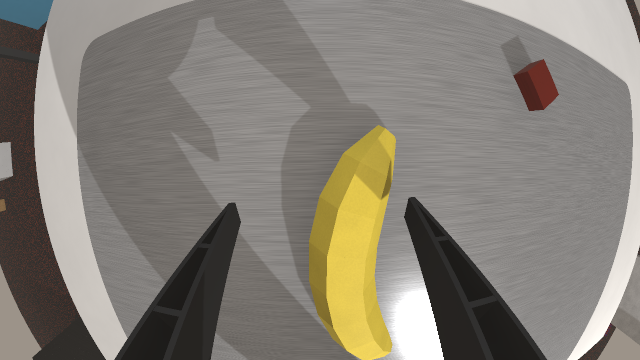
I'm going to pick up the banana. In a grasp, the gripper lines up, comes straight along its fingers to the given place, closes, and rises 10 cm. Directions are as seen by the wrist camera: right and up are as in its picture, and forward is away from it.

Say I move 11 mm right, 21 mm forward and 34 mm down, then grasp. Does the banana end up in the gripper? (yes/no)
yes

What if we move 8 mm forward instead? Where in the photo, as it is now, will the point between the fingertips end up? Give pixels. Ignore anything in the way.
[322, 209]
